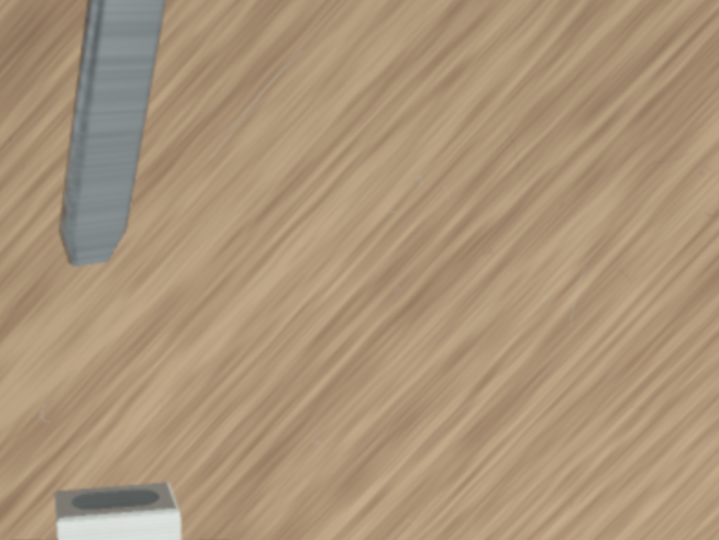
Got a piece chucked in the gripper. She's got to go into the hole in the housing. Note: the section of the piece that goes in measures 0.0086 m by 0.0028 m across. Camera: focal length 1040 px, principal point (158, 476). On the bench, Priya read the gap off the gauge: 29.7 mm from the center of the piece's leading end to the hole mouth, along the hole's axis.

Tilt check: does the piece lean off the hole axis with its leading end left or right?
Left

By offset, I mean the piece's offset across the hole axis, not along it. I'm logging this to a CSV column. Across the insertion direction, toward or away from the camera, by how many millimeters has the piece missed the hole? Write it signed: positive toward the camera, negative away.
-1.1

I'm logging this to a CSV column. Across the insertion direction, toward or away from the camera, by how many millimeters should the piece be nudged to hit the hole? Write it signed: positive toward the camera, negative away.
1.1

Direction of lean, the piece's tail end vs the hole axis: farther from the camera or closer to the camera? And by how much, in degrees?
Closer, 19°

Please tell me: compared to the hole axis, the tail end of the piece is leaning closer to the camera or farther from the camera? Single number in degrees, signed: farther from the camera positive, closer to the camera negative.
-19

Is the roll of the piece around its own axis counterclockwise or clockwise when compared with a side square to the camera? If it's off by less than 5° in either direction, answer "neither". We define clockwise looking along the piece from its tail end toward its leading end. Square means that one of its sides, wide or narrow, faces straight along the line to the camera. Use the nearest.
Counterclockwise

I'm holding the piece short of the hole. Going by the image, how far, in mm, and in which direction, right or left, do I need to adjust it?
1.7 mm, right

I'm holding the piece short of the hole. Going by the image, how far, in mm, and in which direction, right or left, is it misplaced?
1.7 mm, left

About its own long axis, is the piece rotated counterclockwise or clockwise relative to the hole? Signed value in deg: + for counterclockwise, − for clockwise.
25
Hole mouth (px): (115, 499)
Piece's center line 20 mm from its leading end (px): (114, 88)
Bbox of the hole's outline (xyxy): [71, 489, 159, 509]
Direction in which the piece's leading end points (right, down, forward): [-0.17, 0.75, 0.64]
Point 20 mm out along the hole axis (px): (107, 344)
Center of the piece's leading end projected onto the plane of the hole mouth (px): (101, 496)
